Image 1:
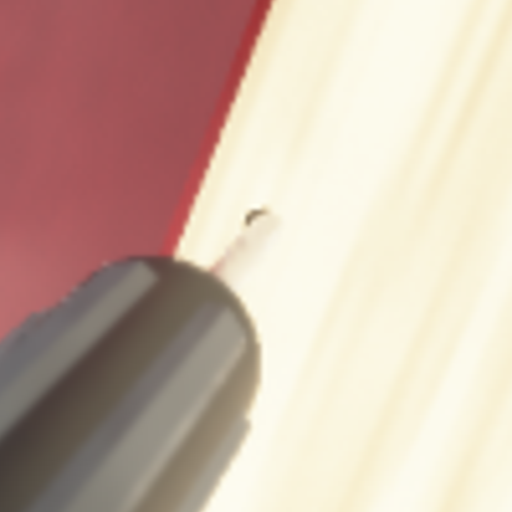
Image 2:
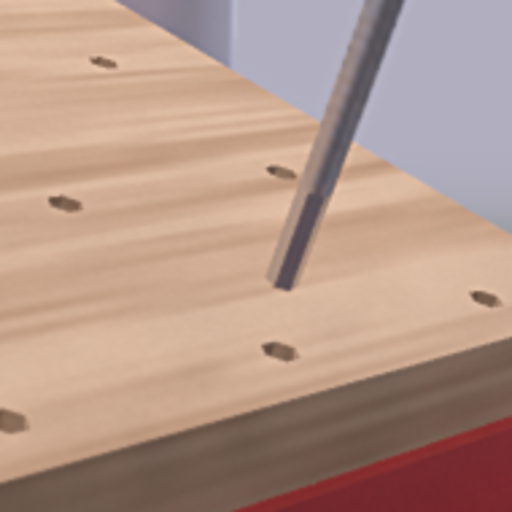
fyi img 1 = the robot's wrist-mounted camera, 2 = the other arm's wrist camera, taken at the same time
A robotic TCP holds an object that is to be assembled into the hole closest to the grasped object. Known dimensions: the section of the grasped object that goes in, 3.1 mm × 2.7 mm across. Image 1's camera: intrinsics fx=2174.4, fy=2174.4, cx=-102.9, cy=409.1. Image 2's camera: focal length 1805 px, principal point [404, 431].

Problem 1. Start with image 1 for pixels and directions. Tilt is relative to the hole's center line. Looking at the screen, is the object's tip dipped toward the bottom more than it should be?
Yes

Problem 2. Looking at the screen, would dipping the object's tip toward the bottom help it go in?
No

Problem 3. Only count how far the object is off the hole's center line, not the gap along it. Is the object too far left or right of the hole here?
right

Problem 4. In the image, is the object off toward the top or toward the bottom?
Top

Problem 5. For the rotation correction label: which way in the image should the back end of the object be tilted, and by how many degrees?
Right, 5°

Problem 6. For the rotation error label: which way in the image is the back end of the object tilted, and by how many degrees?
Left, 5°
